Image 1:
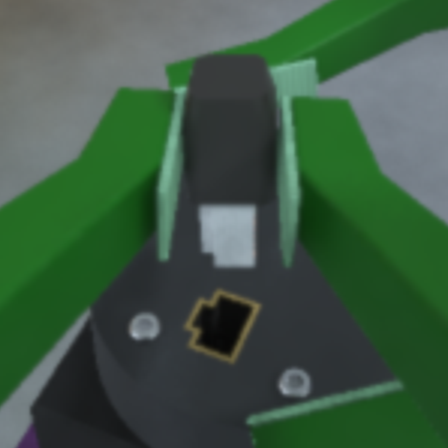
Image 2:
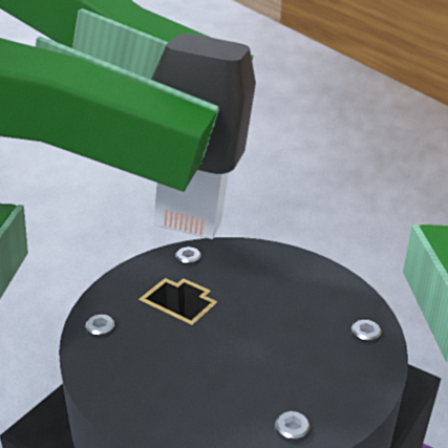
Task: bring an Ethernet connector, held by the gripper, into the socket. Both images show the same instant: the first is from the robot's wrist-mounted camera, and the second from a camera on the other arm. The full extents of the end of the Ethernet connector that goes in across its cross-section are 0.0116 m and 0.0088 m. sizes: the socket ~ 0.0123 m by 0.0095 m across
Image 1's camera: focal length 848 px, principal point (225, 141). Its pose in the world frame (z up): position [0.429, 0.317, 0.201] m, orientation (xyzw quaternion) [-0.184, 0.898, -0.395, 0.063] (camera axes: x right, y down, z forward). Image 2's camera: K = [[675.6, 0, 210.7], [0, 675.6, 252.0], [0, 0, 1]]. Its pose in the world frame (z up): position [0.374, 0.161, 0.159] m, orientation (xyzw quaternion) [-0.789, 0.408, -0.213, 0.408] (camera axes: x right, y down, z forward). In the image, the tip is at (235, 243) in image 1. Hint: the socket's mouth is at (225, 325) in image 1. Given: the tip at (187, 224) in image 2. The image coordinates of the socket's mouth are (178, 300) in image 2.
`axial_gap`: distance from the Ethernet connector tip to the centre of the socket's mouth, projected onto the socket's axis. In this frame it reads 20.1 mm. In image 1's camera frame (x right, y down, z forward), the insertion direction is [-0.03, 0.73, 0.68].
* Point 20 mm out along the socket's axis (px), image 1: (228, 256)
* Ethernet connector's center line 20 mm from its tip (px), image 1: (232, 151)
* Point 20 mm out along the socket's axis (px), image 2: (175, 220)
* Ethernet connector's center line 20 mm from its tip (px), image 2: (199, 126)
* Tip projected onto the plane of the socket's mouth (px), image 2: (189, 306)
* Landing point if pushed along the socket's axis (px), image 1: (231, 313)
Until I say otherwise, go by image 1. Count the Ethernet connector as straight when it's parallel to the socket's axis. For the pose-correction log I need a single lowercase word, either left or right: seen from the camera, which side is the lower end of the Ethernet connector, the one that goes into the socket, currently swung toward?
right
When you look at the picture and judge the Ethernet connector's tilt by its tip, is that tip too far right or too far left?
The tip is too far right.
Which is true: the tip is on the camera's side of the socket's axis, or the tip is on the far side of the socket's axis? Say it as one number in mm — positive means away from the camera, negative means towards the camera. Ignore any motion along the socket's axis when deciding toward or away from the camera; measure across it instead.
+3
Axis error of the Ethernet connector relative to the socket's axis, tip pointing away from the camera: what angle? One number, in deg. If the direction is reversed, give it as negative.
-6
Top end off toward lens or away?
away
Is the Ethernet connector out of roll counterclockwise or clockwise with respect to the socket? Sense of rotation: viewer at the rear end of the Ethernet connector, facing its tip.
Counterclockwise
